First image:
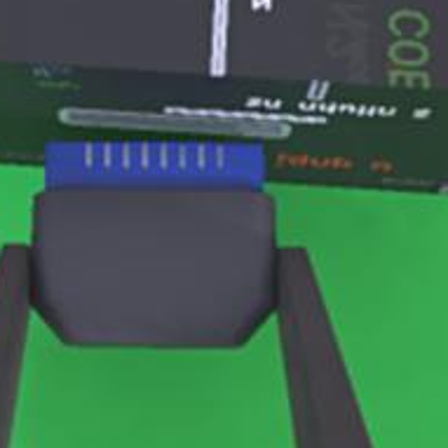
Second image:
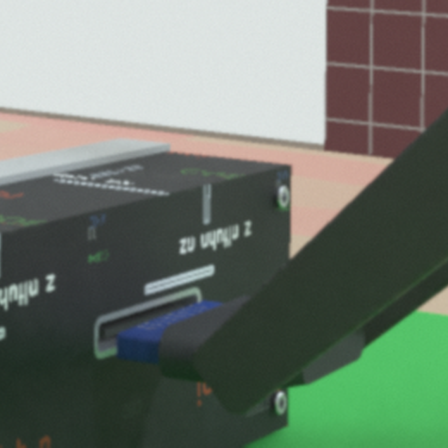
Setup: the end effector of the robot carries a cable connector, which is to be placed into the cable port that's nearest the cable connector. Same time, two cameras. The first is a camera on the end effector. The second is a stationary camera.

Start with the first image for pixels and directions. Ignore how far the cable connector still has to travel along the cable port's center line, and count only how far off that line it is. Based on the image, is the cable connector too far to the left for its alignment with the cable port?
Yes
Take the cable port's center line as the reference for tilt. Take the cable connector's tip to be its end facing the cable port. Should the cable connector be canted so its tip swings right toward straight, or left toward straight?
Right
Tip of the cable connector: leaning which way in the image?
Left
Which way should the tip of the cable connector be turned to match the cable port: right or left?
Right
